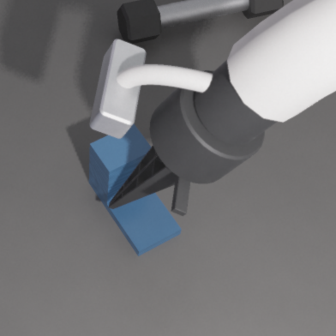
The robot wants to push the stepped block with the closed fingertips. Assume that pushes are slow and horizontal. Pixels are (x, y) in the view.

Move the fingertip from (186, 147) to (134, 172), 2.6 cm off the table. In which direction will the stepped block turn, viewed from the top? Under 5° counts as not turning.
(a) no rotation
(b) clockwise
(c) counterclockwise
a
